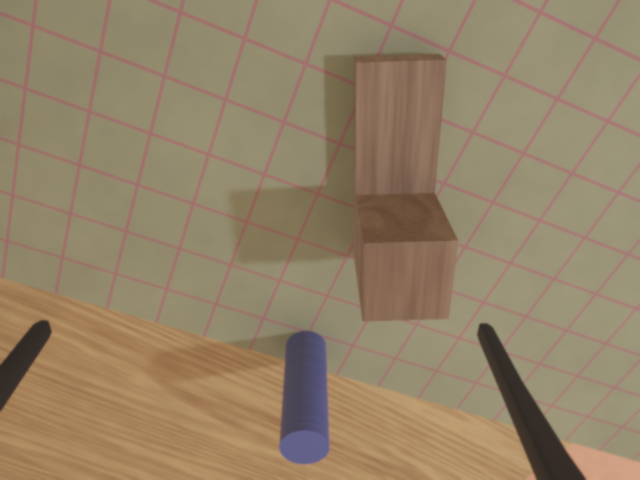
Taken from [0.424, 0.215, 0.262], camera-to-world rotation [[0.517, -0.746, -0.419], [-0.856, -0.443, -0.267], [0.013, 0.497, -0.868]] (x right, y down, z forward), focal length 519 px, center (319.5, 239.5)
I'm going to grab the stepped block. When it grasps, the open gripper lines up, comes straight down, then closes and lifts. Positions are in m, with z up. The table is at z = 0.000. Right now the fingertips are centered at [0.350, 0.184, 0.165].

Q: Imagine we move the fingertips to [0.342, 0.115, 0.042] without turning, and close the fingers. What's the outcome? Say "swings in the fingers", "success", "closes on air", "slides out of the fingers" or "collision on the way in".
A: success
